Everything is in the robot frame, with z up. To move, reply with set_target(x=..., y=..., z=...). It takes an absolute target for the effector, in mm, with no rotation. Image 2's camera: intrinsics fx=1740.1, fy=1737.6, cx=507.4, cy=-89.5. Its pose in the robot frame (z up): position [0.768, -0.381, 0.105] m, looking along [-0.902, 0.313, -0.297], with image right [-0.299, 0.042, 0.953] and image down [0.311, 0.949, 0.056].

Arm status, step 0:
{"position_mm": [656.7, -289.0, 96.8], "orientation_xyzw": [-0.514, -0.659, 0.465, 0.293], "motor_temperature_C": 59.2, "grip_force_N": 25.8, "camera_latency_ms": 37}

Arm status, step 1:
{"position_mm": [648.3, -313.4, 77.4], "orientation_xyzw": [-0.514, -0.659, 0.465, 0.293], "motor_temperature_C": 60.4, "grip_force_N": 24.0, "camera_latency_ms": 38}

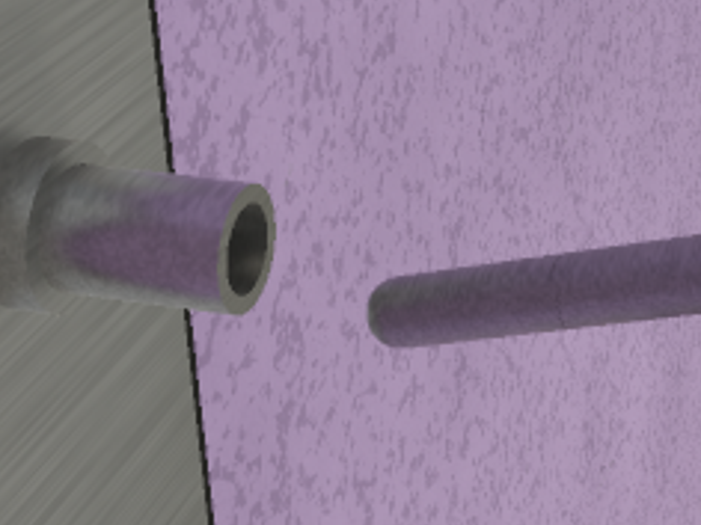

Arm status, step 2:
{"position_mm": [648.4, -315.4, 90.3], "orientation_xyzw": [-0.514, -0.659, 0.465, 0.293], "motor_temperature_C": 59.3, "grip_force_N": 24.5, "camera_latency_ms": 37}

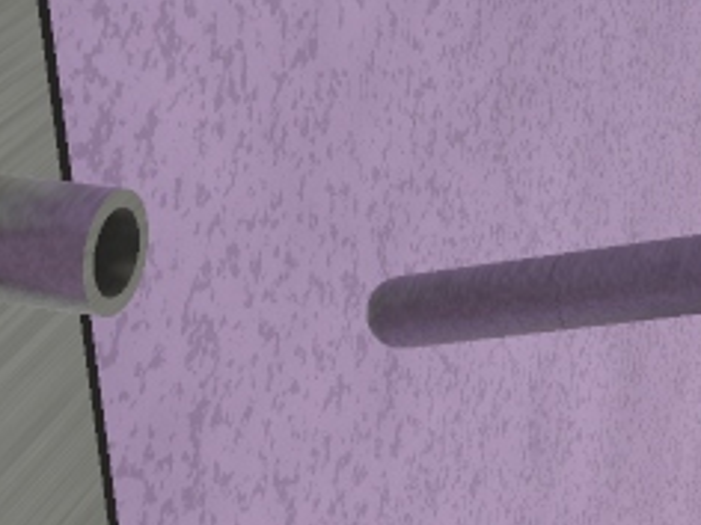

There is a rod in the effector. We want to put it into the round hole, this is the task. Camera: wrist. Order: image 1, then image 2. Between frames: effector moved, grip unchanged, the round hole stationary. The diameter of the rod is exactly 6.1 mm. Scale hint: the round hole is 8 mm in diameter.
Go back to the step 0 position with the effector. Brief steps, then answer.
Now at [648.4, -315.4, 90.3]
Move by [8.3, 26.4, 6.5]
x: 648.4 + 8.3 = 656.7
y: -315.4 + 26.4 = -289.0
z: 90.3 + 6.5 = 96.8
=> set_target(x=656.7, y=-289.0, z=96.8)
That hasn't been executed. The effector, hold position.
set_target(x=648.4, y=-315.4, z=90.3)
